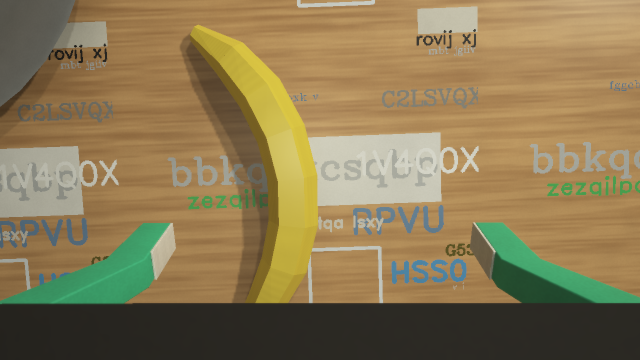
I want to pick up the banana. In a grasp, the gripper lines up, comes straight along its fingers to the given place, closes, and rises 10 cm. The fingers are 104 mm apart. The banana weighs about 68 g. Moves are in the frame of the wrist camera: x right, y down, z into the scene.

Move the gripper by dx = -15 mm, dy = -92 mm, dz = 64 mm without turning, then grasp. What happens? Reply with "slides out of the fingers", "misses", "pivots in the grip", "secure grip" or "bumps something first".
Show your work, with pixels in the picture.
Open fingertips: (185, 31) and (397, 31)
Their height above the table: 33 mm
Way in: clear.
Between the pads: nothing. They close 18 mm short of it.
Answer: misses

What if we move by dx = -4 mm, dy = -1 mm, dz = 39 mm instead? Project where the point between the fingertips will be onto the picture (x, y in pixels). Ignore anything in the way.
(313, 221)

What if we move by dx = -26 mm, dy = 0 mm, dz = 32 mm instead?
(260, 226)
